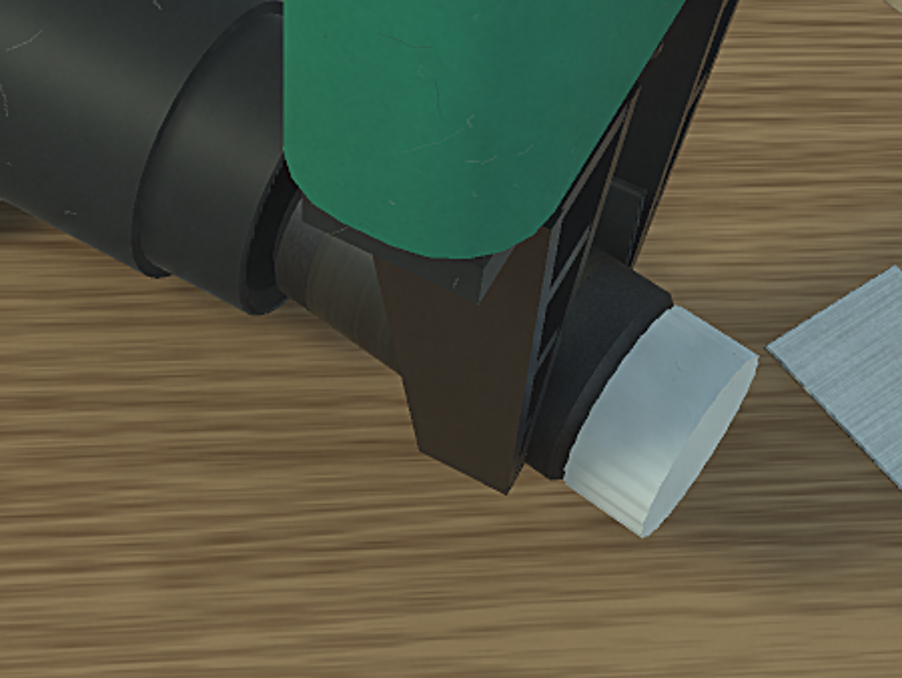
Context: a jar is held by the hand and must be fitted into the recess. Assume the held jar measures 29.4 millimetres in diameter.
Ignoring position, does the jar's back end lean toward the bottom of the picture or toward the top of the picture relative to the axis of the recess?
Down
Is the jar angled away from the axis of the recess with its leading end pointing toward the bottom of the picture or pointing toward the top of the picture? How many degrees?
Up, 7°
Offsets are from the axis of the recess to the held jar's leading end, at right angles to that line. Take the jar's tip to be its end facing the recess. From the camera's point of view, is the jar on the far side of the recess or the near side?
The near side
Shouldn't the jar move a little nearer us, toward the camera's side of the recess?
No
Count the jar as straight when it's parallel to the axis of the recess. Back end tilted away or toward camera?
toward
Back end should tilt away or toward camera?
away
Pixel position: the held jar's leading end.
(331,200)
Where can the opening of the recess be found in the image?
(318,189)
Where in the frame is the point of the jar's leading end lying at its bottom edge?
(283,275)
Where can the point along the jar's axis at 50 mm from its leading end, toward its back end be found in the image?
(622,394)
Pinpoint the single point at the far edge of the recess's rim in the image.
(349,204)
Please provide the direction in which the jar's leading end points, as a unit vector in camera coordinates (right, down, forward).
[-0.79, -0.49, 0.38]
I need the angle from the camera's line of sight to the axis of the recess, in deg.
72°
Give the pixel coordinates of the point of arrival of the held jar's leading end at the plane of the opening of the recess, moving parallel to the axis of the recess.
(304,187)
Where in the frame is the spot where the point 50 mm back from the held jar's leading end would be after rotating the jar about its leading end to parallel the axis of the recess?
(647,357)
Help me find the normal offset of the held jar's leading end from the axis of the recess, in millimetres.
6.5 mm
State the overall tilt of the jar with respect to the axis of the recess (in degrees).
8°
